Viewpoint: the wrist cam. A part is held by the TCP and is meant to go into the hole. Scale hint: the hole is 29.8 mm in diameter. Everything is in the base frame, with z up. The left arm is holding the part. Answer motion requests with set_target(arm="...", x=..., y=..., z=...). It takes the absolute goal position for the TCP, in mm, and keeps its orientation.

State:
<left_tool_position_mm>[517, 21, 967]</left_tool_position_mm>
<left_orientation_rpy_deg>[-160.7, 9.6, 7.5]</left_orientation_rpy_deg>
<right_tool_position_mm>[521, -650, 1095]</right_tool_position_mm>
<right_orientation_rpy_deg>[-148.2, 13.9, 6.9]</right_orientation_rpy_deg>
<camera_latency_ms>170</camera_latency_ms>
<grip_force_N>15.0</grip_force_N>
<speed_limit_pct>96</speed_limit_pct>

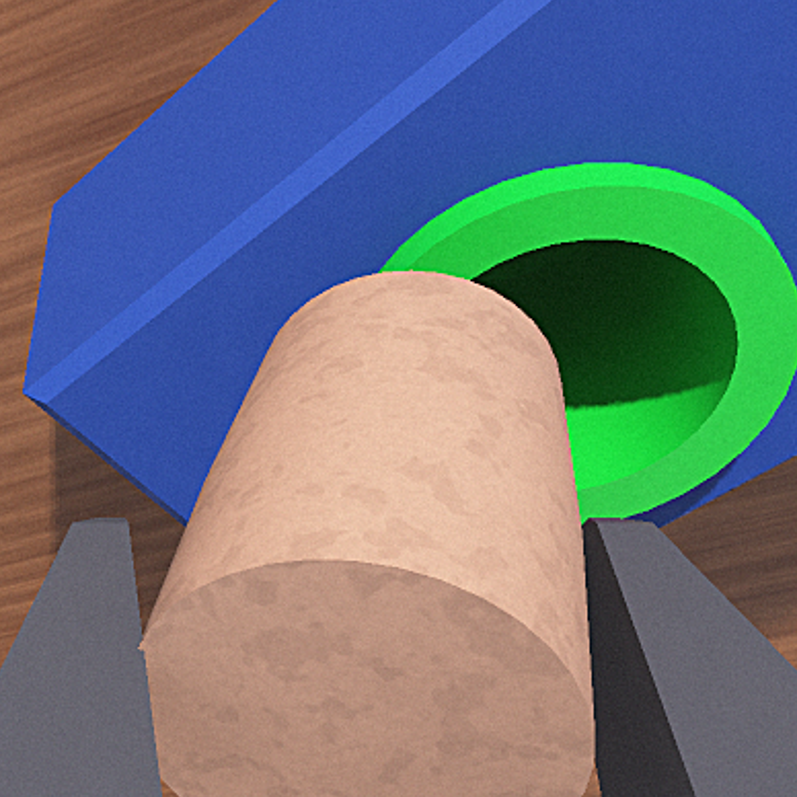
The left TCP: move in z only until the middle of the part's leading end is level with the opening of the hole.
set_target(arm="left", x=517, y=21, z=953)
